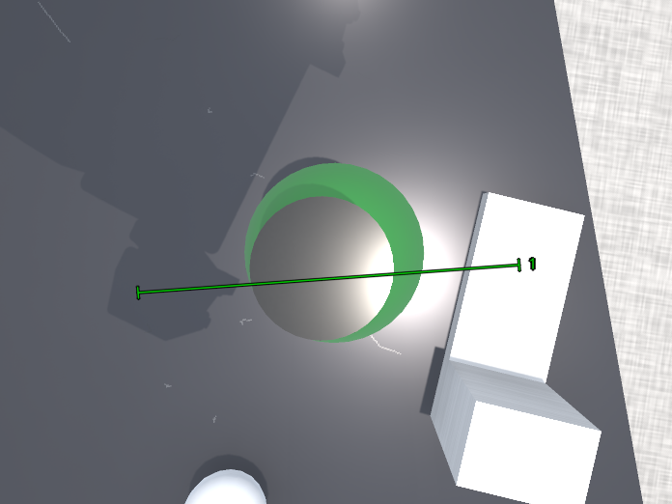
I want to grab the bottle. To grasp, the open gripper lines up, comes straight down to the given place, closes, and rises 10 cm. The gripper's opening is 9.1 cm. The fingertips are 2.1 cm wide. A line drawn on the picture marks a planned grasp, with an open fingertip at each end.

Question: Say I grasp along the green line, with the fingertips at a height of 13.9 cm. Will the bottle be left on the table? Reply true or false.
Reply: false
